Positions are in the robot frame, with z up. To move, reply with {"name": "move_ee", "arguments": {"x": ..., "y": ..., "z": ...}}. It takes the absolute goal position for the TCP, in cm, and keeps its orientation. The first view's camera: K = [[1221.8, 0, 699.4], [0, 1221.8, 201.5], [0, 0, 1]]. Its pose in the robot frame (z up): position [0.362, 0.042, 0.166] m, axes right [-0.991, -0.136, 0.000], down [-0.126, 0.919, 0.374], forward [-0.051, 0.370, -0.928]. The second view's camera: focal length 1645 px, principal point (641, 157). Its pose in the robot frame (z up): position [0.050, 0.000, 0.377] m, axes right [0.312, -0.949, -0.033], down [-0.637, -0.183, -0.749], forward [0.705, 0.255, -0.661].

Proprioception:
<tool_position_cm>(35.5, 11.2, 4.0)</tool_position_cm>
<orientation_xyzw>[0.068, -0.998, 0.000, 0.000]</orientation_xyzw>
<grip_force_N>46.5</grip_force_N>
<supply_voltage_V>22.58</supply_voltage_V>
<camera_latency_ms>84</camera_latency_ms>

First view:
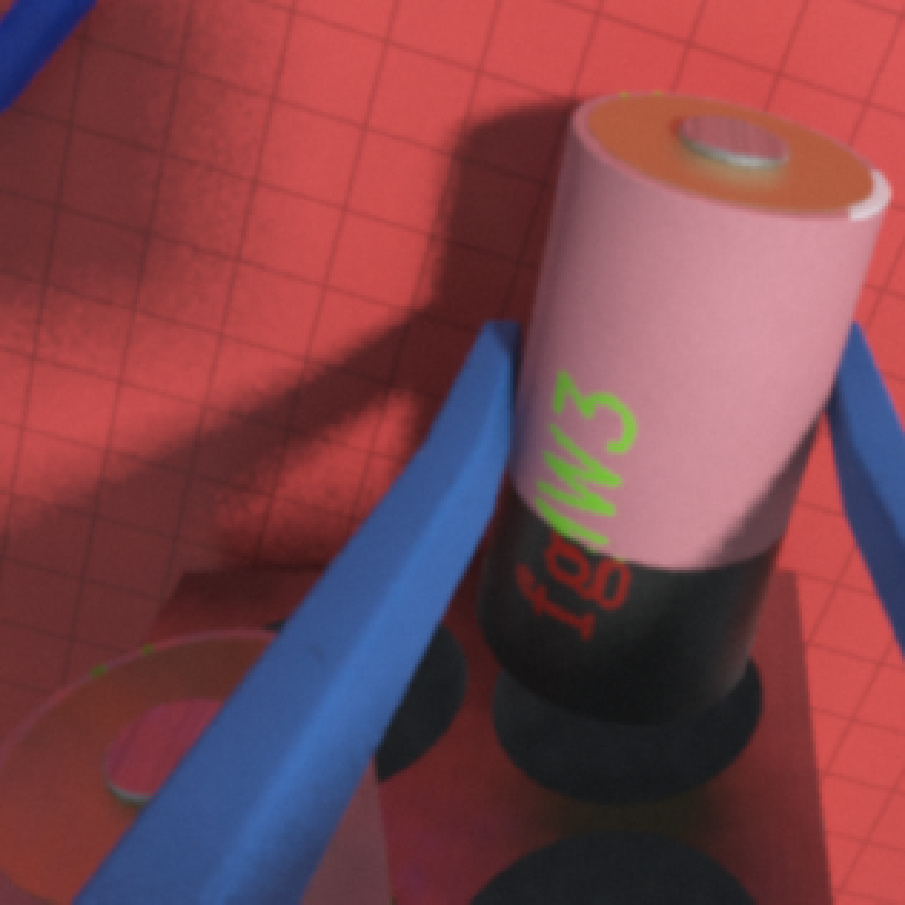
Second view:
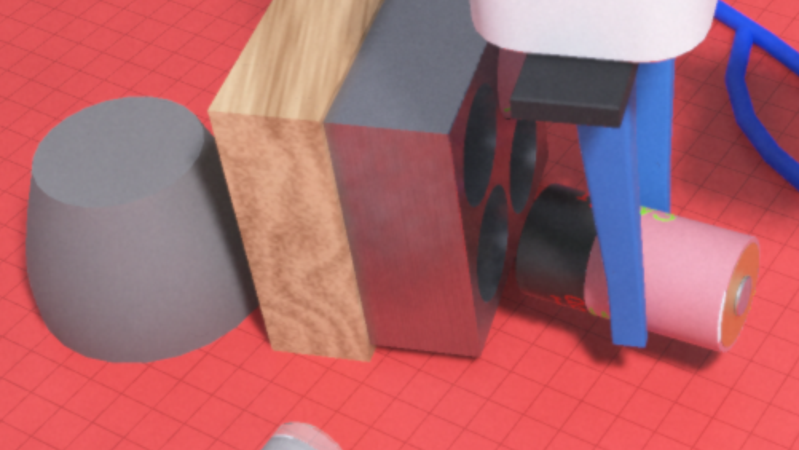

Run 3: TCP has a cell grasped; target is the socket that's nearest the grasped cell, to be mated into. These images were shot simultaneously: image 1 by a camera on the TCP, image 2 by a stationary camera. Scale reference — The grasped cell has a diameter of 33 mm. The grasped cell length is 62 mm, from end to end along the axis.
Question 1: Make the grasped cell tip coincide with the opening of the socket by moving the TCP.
{"name": "move_ee", "arguments": {"x": 35.2, "y": 12.6, "z": 3.7}}
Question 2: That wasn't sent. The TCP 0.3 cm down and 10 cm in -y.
{"name": "move_ee", "arguments": {"x": 35.5, "y": 1.2, "z": 3.7}}
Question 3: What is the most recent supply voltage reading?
22.58 V
